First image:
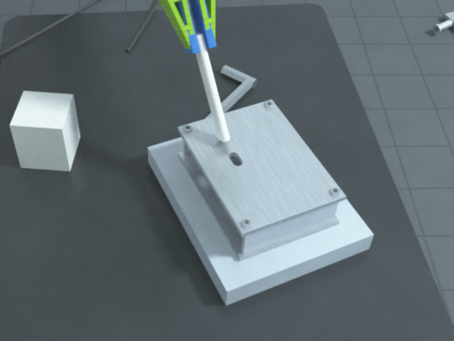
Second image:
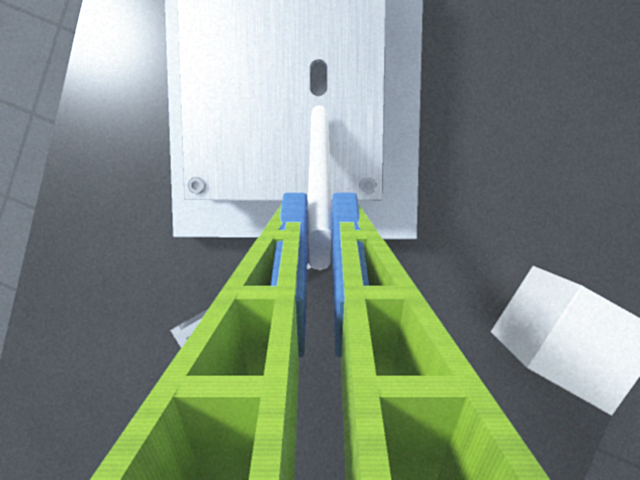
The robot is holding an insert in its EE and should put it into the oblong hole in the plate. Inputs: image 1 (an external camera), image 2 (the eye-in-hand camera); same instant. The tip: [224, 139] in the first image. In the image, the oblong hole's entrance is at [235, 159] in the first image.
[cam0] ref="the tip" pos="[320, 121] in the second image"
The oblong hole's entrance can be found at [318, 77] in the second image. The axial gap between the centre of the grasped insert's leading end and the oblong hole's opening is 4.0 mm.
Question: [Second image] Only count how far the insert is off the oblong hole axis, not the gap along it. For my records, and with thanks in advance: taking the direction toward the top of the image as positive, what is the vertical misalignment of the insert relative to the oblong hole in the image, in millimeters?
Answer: -16 mm

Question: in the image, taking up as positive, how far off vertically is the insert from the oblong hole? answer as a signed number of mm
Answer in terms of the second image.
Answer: -16 mm

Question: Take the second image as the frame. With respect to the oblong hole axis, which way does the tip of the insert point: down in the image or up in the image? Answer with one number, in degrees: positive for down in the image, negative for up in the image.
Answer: -31

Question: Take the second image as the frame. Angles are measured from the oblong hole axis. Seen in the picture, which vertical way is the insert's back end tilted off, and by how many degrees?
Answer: Down, 31°

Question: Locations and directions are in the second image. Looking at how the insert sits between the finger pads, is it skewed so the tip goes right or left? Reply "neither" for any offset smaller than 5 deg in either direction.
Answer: neither

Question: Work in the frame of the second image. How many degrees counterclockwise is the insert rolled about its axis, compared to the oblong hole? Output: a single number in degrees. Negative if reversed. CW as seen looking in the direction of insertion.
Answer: -1

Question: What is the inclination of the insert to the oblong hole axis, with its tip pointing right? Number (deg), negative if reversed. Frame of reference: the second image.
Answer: -4
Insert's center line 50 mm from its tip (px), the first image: [205, 68]
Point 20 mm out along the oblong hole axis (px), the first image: [237, 137]
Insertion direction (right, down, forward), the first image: [-0.04, 0.68, 0.74]
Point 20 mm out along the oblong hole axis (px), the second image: [313, 61]
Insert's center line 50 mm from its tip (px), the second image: [320, 196]
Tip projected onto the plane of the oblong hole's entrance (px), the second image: [320, 123]
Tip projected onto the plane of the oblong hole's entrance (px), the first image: [224, 143]

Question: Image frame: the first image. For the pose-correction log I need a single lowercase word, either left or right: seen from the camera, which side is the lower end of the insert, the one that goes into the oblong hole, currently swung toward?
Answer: right
